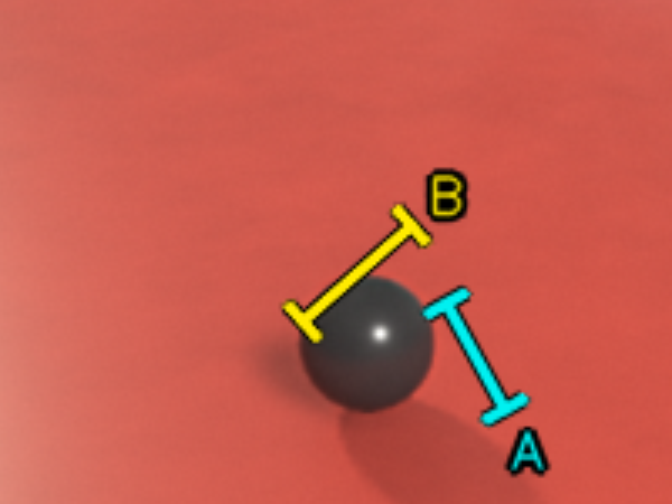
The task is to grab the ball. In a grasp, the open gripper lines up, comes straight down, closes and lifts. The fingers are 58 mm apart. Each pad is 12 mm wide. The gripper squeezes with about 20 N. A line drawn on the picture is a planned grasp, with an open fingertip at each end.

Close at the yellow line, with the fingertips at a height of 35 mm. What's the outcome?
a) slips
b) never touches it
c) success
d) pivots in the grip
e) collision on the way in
b
